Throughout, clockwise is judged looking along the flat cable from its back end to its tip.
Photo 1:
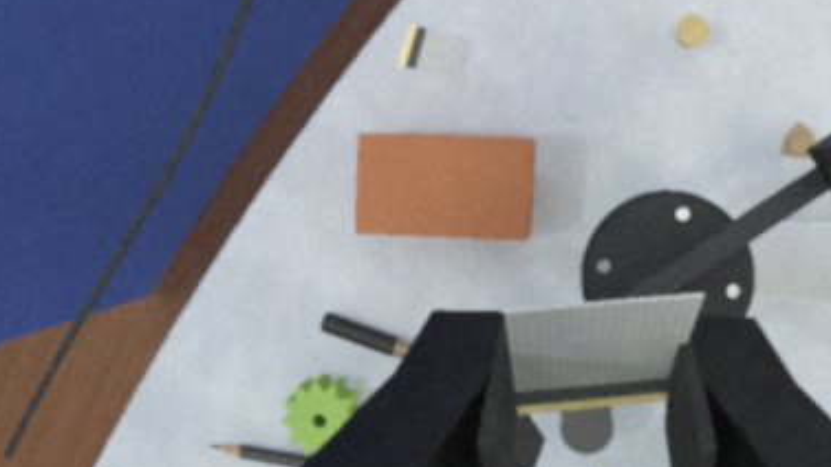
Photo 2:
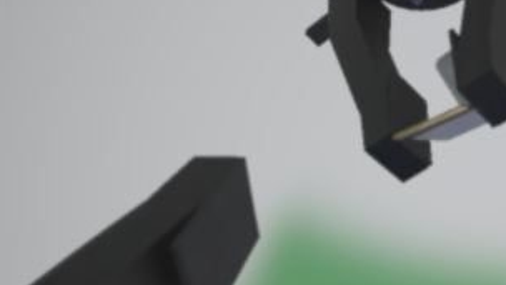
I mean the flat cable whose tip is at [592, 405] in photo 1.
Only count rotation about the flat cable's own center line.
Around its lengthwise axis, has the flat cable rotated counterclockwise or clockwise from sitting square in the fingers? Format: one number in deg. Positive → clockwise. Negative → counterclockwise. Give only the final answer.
-7
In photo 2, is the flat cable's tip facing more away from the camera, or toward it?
Toward
